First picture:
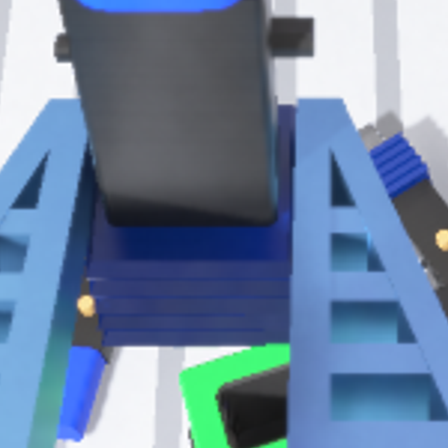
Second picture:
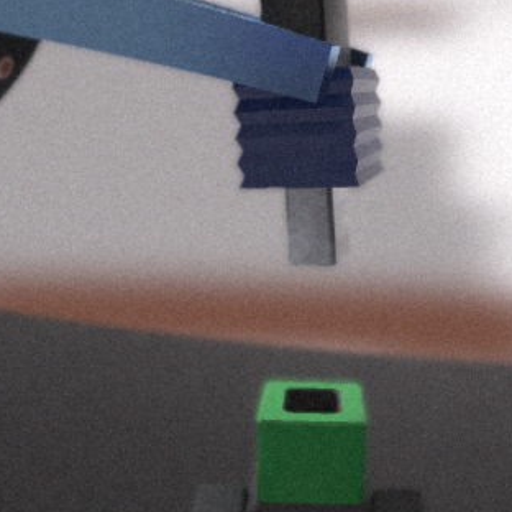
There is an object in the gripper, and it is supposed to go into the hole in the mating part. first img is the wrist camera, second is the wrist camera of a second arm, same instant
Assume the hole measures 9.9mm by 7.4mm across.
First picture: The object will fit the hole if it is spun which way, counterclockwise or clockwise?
counterclockwise
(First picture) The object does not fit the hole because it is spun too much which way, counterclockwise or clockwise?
clockwise
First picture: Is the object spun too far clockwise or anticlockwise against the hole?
clockwise
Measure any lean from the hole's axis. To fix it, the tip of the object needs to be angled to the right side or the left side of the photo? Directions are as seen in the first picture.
It needs to be angled to the right side.
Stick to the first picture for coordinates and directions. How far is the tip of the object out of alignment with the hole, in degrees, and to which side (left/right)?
5 degrees, left
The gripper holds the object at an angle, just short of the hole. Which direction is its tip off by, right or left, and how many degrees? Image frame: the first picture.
Left, 5 degrees
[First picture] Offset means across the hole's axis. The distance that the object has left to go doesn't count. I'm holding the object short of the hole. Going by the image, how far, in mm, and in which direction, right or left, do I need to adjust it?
2.5 mm, right
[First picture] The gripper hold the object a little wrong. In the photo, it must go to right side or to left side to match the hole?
Right side
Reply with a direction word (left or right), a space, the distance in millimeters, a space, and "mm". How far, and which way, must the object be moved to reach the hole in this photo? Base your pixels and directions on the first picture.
right 2.5 mm
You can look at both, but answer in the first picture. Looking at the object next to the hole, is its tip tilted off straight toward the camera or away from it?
Its tip is tilted off away from the camera.
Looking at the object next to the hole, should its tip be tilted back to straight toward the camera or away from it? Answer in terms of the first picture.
Its tip should be tilted back toward the camera.
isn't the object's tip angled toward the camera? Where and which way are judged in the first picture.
no
